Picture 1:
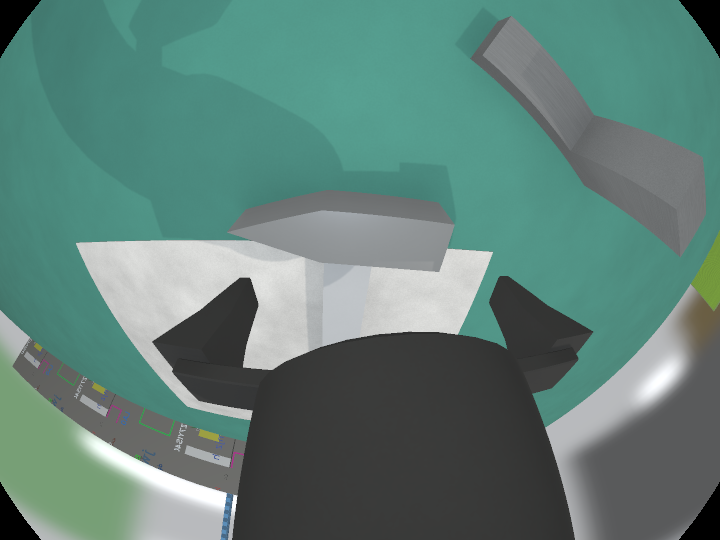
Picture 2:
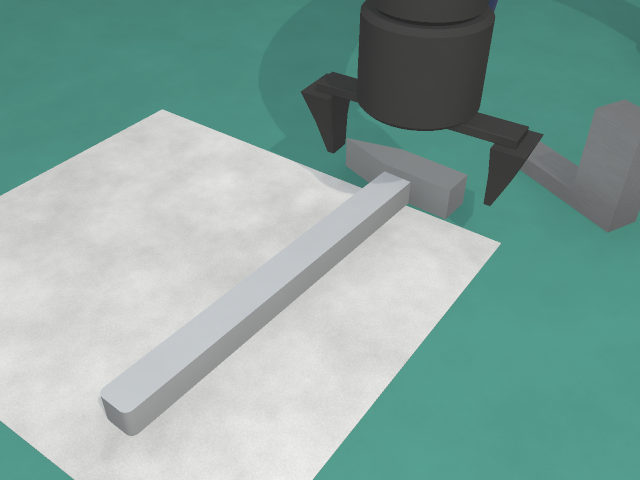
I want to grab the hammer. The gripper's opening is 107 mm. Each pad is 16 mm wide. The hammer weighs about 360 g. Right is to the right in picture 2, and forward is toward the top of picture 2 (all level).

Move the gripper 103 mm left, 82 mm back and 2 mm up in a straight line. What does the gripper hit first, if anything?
Nothing
